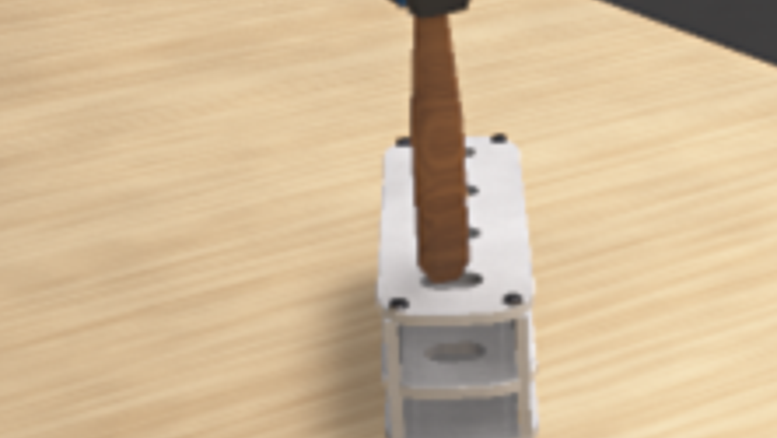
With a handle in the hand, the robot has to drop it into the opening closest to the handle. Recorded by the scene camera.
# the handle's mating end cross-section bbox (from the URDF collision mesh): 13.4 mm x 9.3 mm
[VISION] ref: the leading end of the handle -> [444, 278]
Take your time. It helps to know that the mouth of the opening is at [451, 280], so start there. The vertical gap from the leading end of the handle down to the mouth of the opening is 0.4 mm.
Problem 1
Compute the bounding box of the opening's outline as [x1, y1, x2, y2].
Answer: [419, 271, 483, 290]

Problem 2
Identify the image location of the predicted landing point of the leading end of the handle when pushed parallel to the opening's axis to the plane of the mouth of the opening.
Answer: [444, 280]

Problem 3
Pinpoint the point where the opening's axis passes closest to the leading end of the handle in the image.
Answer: [451, 279]
